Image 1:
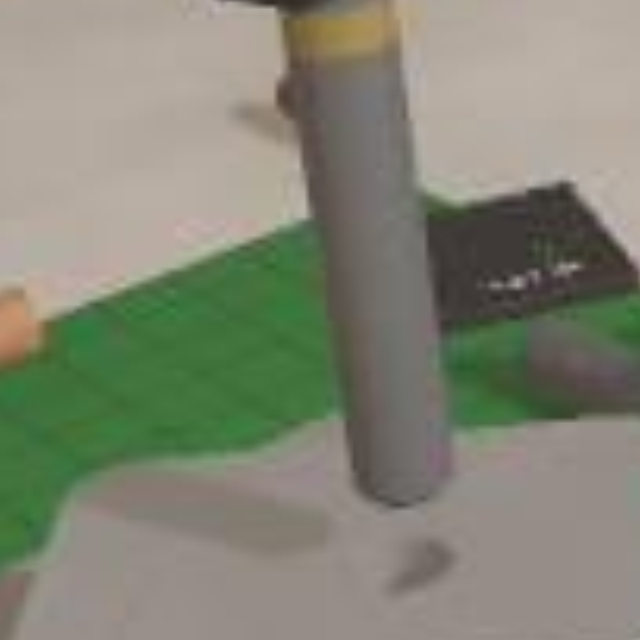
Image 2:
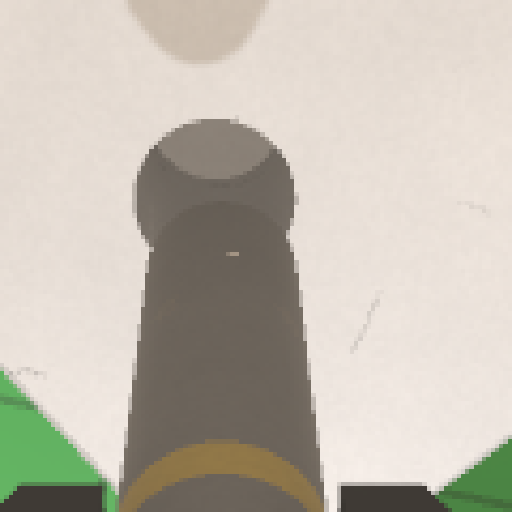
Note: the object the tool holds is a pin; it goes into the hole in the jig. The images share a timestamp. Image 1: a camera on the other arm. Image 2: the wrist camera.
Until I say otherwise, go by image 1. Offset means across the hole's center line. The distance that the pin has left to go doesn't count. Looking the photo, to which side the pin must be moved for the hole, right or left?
Left

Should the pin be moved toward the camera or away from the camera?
away from the camera

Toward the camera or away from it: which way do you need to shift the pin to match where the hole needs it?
Away
